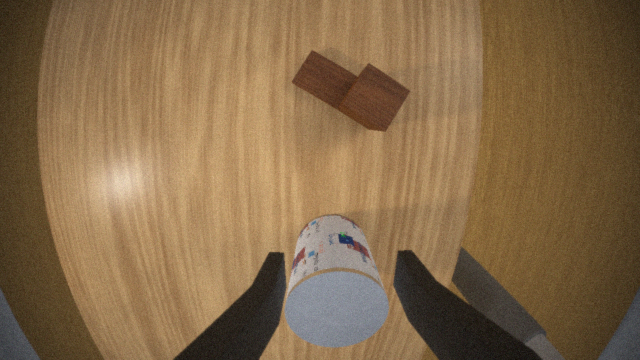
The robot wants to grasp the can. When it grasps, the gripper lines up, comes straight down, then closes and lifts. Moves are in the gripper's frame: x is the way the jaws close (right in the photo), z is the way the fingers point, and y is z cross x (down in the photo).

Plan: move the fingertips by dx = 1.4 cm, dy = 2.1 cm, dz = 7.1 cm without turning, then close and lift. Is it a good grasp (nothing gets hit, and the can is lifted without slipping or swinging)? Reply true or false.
false
